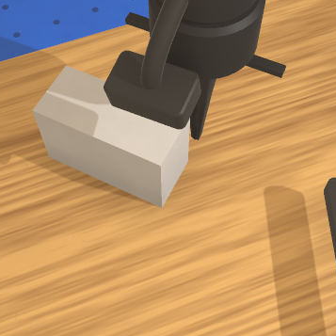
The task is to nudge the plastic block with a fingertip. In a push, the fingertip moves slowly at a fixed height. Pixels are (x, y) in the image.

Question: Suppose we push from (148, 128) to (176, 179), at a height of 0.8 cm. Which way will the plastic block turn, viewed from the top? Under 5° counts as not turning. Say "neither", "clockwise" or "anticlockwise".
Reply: clockwise
